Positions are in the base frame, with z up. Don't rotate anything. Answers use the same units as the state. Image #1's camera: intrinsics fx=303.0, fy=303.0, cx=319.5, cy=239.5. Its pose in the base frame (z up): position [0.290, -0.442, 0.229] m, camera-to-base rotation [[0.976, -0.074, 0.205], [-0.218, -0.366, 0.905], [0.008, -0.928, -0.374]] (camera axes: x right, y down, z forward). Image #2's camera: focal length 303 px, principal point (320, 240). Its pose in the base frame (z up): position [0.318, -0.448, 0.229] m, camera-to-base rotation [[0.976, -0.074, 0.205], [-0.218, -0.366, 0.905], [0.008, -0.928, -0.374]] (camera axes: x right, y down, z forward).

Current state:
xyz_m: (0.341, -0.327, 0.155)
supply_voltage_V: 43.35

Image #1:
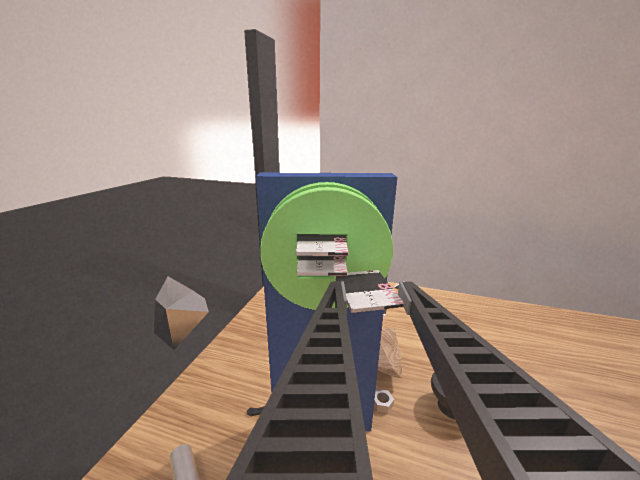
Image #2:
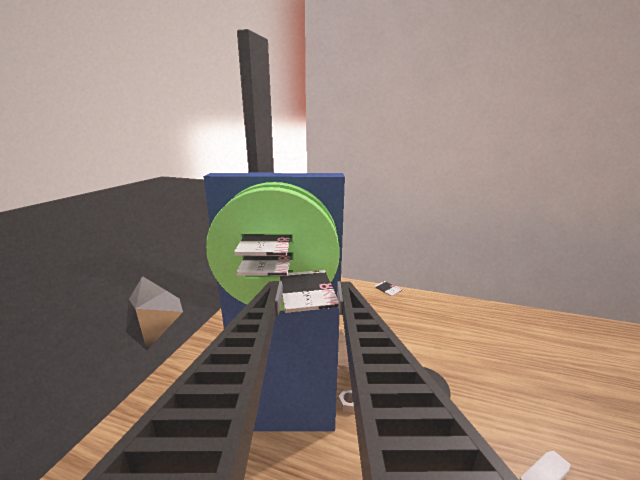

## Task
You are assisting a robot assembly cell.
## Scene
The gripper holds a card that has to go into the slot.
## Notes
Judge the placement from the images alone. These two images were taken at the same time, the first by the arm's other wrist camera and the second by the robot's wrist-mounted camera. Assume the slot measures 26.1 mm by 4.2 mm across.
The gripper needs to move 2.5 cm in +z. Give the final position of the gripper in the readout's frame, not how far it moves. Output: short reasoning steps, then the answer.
Now at (0.341, -0.327, 0.155)
Move by (0.000, 0.000, 0.025)
x: 0.341 + 0.000 = 0.341
y: -0.327 + 0.000 = -0.327
z: 0.155 + 0.025 = 0.180
So: (0.341, -0.327, 0.180)
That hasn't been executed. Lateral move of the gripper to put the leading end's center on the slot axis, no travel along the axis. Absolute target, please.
(0.323, -0.323, 0.152)
